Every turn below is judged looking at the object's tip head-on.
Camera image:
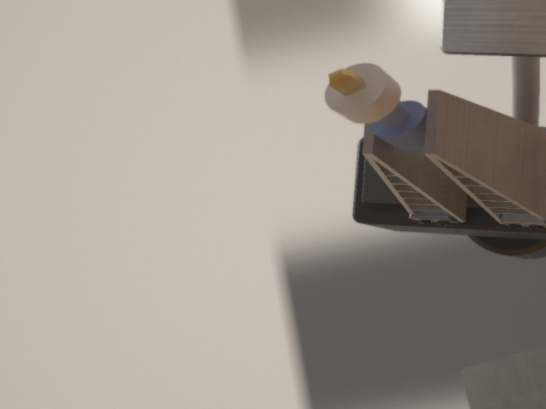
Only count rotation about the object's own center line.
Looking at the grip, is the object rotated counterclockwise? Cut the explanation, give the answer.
yes
